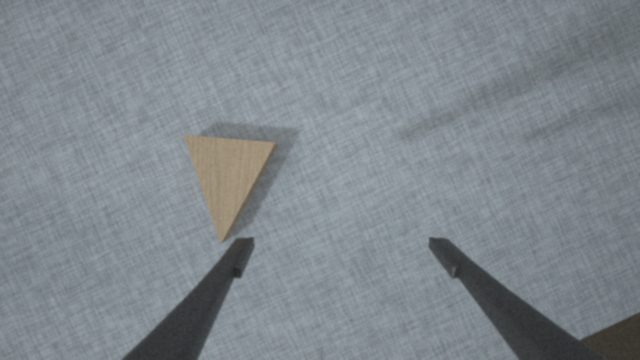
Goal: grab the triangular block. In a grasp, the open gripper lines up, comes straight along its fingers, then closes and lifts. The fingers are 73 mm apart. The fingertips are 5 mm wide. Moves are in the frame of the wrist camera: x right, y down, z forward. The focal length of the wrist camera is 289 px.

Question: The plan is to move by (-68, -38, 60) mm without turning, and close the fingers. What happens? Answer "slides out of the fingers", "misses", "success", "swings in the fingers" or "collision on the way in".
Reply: success

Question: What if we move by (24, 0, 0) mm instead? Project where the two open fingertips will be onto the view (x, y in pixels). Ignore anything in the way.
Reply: (311, 241) and (484, 241)

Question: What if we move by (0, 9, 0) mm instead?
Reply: (254, 263) and (428, 263)

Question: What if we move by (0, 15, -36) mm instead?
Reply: (227, 319) and (473, 319)

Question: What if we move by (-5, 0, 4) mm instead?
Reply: (246, 239) and (413, 239)

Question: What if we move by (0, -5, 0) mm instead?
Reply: (254, 230) and (428, 230)

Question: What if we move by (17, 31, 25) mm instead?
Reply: (300, 291) and (444, 292)

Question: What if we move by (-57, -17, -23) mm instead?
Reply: (70, 206) and (285, 206)
